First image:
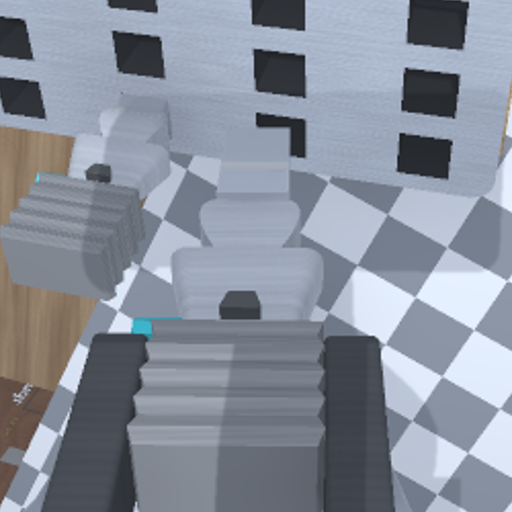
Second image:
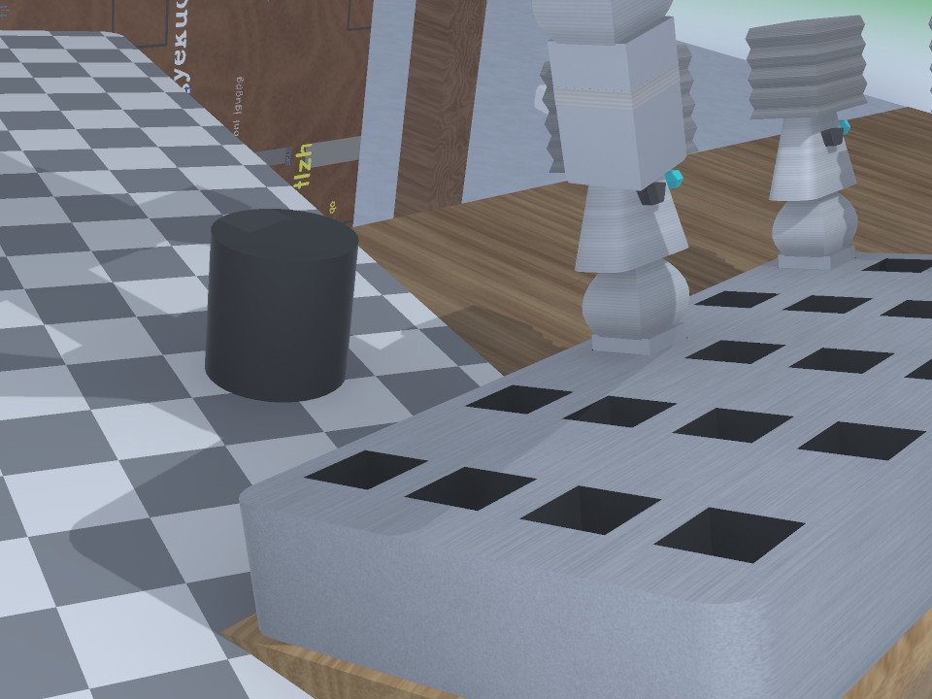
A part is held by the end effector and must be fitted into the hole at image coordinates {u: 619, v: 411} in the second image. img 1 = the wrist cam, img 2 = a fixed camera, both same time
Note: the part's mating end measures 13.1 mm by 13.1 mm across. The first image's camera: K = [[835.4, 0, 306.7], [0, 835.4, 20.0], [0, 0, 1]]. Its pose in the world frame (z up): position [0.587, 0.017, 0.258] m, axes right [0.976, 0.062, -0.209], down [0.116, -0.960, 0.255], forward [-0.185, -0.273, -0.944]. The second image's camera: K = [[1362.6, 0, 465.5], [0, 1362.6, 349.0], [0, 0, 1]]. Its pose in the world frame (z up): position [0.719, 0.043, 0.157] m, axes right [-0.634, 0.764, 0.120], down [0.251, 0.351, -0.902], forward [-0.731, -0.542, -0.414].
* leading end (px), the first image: (259, 152)
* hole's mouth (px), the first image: (279, 73)
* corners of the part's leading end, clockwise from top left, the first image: (228, 127), (288, 128), (288, 176), (230, 175)
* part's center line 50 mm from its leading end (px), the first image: (241, 338)
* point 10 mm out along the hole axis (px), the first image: (269, 96)
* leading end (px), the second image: (626, 171)
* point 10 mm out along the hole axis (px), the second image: (614, 352)
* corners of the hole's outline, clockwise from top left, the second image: (561, 418), (608, 395), (677, 403), (632, 427)
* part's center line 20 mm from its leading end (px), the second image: (611, 40)
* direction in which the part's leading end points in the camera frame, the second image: [0.16, 0.88, 0.45]
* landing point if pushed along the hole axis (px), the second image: (647, 427)
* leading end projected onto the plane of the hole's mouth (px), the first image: (301, 47)
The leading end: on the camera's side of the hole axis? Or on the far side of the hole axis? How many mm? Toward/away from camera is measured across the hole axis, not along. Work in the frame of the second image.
camera's side, 10.0 mm
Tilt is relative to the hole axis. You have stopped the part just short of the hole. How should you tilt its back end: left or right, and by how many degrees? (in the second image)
Right, 2°
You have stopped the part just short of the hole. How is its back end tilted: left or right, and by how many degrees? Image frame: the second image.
Left, 2°
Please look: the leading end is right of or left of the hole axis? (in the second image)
right
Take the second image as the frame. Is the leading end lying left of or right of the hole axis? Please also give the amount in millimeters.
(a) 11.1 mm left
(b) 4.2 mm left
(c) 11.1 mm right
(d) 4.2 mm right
d
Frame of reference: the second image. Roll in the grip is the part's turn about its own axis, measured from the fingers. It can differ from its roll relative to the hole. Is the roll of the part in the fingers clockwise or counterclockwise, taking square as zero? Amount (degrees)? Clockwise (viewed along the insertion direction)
0 degrees
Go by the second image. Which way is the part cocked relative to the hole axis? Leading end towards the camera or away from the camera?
away
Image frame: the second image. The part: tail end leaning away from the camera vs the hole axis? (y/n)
no
